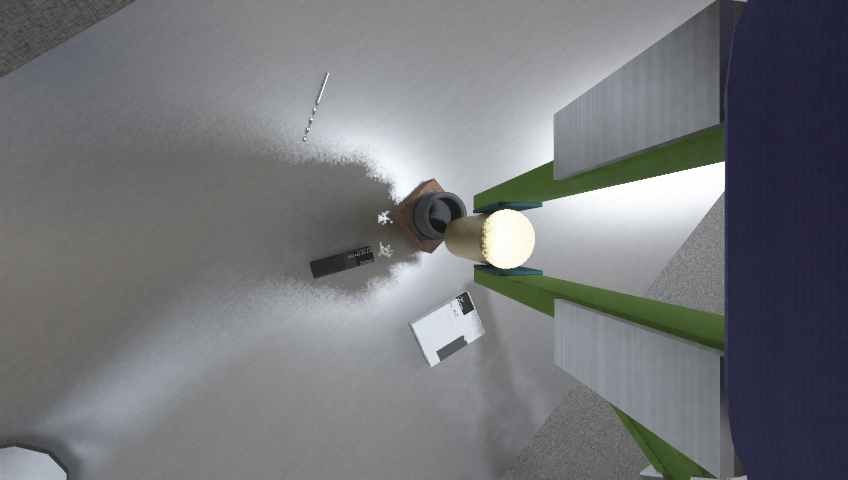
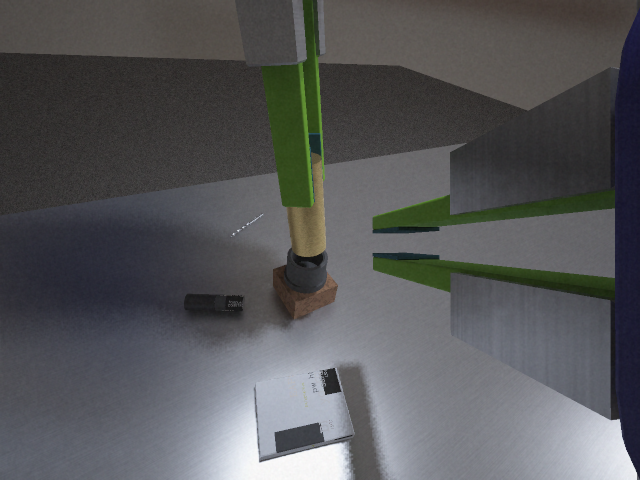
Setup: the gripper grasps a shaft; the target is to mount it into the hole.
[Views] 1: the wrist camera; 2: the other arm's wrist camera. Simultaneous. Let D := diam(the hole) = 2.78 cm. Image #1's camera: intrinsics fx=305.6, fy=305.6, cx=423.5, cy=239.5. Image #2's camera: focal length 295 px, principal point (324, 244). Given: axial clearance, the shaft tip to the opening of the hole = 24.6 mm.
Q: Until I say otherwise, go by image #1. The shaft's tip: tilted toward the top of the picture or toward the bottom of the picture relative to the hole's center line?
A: Down
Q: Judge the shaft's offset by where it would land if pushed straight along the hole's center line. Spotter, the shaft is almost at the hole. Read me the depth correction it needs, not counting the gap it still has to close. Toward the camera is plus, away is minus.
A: +3 mm
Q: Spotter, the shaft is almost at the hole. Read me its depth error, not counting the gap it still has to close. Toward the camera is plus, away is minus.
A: -3 mm
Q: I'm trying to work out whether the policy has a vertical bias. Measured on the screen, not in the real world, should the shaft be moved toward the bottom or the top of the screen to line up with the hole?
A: Top
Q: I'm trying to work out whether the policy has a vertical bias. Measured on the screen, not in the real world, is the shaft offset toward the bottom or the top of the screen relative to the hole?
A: Bottom
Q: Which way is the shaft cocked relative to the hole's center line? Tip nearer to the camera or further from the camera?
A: Further
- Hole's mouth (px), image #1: (446, 215)
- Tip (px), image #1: (463, 237)
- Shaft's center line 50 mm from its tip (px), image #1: (490, 238)
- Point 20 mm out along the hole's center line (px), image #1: (457, 215)
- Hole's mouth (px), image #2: (307, 255)
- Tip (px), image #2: (309, 246)
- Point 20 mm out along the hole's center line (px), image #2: (309, 238)
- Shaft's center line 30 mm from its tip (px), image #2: (305, 213)
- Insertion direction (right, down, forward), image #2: [-0.12, 0.76, 0.64]
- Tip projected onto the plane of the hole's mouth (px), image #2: (306, 267)
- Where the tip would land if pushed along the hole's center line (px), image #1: (448, 235)
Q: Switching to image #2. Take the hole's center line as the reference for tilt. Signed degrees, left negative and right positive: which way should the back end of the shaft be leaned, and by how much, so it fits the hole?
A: +10°
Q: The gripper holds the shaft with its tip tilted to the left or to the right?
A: The tip is tilted to the right.
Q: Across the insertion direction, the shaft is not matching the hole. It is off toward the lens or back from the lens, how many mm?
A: Toward the lens, 16 mm.
